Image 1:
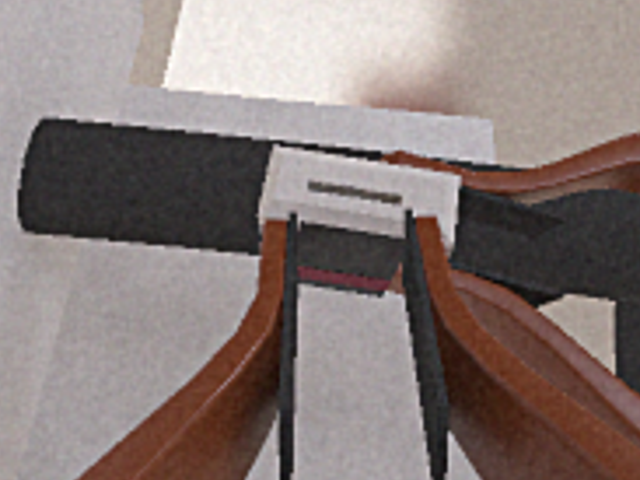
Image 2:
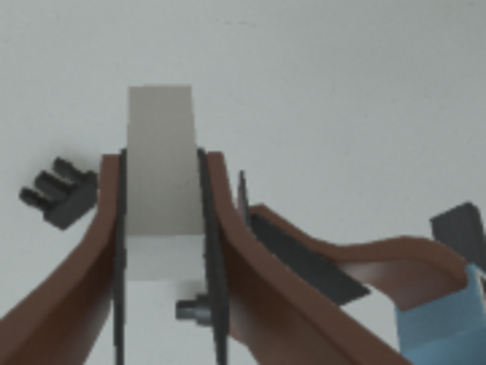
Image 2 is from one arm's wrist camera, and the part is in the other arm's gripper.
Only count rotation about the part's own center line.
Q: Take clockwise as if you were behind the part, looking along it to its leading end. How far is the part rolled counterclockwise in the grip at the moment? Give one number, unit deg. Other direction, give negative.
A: -9
